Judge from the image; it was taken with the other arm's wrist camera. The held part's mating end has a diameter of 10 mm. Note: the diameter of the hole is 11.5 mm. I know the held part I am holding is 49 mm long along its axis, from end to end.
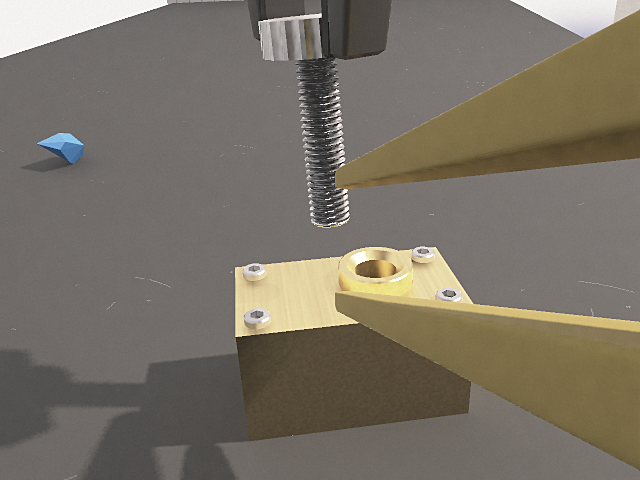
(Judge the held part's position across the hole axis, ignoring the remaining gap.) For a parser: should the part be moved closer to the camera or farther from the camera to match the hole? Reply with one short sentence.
It should be moved farther from the camera.
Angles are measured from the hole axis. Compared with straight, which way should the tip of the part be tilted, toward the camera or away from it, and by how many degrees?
Away from the camera, 4°
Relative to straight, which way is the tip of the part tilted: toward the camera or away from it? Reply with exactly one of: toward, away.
toward
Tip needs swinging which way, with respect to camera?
Away from the camera.
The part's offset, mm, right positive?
-11.4 mm
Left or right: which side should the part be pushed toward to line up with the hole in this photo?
right
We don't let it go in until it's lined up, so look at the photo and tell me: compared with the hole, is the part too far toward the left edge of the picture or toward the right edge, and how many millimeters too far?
Toward the left edge, 11.4 mm
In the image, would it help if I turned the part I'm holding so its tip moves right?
No
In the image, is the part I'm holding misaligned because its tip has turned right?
Yes
